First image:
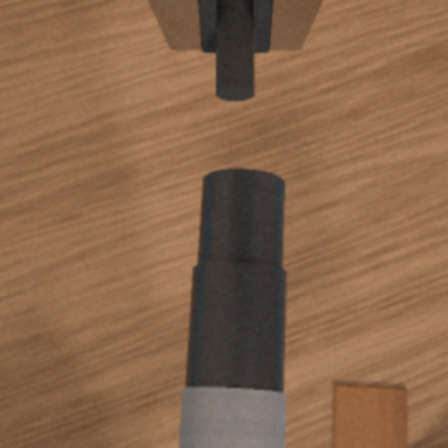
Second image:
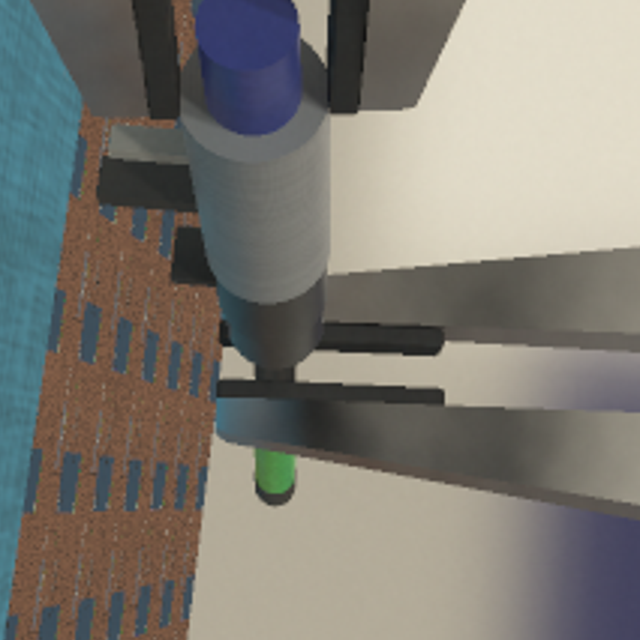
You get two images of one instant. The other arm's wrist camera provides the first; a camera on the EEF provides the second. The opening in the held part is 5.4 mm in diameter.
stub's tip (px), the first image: (235, 94)
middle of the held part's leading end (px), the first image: (244, 179)
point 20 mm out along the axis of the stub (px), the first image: (234, 248)
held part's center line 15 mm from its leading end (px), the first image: (238, 303)
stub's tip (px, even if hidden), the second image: (275, 339)
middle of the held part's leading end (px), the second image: (275, 323)
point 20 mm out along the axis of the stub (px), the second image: (275, 290)
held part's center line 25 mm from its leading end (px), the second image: (268, 242)
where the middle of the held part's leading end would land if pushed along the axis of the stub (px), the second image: (275, 349)
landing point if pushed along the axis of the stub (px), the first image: (244, 94)

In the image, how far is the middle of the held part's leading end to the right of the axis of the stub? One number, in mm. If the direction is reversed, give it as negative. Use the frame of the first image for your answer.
1

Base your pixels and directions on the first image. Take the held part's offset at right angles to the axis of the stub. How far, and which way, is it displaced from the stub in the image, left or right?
1 mm right

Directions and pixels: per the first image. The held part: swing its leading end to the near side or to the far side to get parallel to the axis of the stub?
far side

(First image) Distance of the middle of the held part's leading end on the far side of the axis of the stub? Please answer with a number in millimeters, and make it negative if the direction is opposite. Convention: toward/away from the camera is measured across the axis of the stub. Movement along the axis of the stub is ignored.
0
